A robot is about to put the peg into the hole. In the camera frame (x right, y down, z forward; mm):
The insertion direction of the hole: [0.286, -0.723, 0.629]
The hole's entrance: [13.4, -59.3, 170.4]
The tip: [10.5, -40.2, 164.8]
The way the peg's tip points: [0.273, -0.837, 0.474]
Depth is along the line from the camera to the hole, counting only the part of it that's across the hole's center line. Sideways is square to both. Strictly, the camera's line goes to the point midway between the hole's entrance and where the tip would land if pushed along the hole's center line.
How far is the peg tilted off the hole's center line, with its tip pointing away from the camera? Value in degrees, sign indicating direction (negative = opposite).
-10

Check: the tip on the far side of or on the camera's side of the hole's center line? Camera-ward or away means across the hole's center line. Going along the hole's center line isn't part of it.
Far side

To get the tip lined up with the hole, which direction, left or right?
Left
